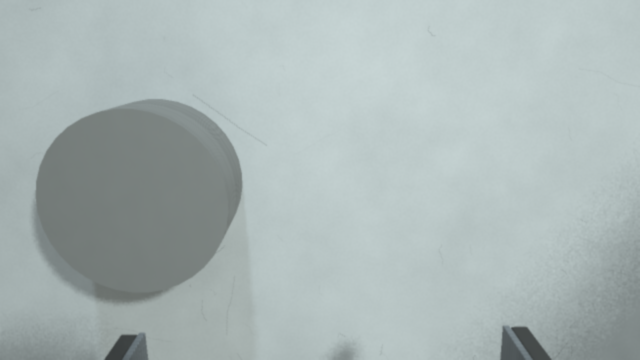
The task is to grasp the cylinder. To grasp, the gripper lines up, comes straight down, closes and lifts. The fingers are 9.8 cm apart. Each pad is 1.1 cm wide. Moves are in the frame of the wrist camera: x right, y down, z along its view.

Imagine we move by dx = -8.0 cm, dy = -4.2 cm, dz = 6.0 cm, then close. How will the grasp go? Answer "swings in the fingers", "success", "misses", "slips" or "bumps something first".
success
